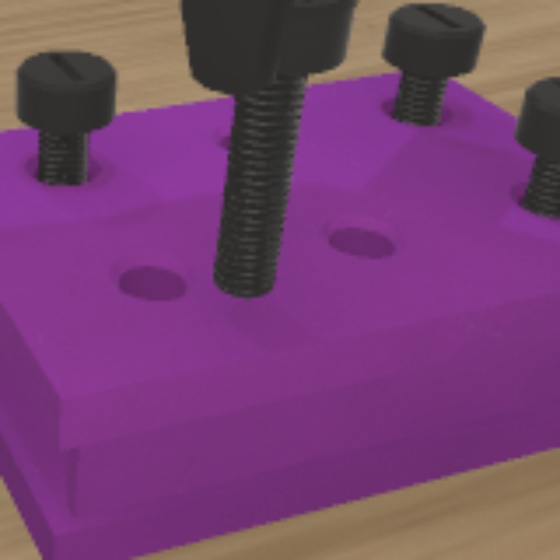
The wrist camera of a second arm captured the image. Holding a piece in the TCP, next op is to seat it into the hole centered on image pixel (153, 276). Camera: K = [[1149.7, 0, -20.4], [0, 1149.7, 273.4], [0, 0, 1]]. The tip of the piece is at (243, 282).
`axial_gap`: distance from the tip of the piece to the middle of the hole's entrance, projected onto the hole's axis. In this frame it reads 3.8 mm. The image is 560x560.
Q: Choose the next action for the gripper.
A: Shift the piece 11.6 mm to the left and 4.9 mm further from the camera. Then guide it straight in.
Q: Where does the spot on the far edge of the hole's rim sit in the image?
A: (156, 258)
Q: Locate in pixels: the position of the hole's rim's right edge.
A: (187, 280)
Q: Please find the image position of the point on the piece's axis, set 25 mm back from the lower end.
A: (268, 103)
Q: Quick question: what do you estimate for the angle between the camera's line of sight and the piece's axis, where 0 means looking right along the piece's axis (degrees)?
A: 57°
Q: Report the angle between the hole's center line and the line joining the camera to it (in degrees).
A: 57°
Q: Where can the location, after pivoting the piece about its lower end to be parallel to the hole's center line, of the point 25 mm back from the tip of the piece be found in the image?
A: (269, 102)
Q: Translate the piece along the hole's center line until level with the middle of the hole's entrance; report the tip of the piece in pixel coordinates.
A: (239, 306)
